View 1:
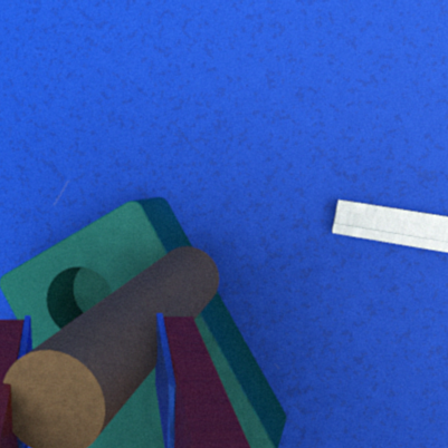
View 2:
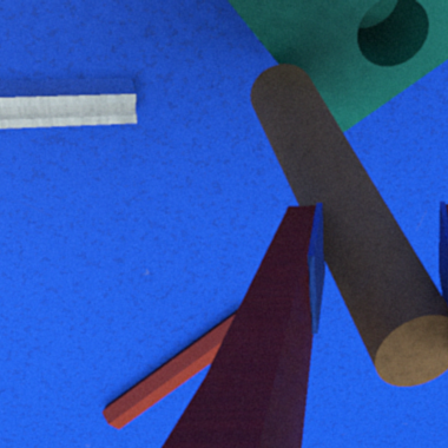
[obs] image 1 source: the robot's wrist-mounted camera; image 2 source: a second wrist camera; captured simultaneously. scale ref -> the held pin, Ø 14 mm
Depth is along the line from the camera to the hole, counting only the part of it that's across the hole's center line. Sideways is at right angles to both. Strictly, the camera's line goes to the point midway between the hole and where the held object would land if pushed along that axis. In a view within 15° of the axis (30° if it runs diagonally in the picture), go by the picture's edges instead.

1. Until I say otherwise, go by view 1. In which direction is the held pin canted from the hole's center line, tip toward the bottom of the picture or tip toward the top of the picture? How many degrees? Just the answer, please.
up, 3 degrees
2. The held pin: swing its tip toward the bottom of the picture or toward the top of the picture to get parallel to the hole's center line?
down
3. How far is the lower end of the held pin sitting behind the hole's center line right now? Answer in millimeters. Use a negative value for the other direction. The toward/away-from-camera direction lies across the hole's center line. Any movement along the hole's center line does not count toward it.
-27.5
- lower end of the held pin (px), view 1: [187, 277]
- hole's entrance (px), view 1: [79, 301]
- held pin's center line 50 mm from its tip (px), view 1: [125, 335]
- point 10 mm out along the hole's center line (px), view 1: [65, 308]
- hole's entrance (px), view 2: [393, 32]
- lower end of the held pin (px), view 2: [282, 94]
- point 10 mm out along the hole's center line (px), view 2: [408, 53]
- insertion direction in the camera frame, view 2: [-0.34, -0.65, 0.68]
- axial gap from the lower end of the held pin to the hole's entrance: 5.2 mm
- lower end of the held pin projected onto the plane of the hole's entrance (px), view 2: [276, 82]
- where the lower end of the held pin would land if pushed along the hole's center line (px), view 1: [192, 274]
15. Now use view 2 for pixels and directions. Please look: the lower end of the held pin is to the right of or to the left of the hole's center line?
left
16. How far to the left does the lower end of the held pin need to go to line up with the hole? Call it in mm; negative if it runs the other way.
-27.9
